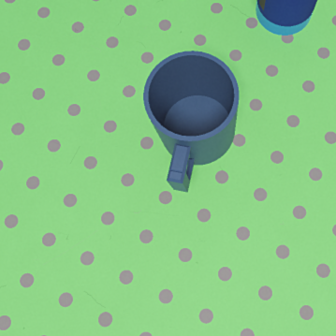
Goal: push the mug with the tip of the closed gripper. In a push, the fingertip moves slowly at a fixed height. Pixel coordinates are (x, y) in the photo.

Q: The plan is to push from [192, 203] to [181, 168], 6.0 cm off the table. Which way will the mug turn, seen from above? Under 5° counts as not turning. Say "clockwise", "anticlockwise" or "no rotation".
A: clockwise
